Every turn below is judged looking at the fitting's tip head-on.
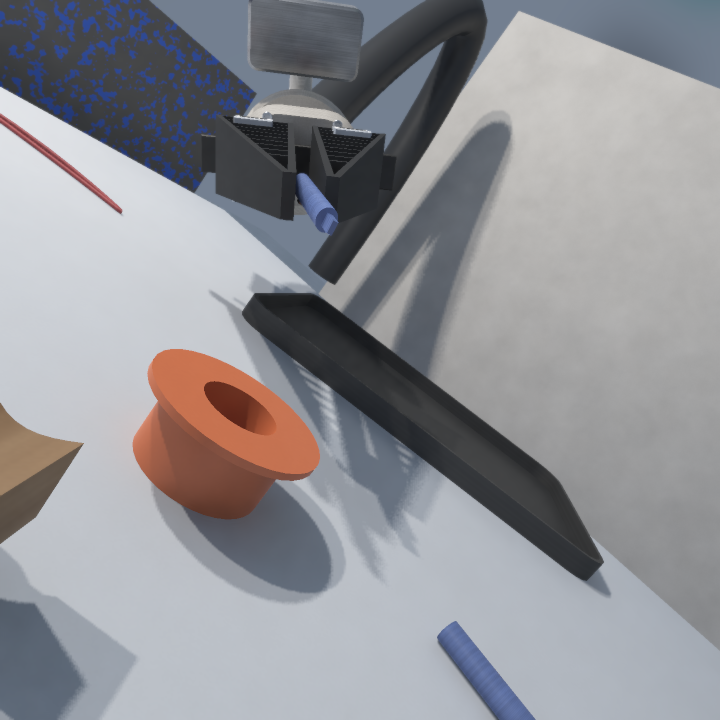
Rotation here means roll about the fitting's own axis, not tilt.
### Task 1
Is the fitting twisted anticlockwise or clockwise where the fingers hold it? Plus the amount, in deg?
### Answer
Clockwise, 23 degrees
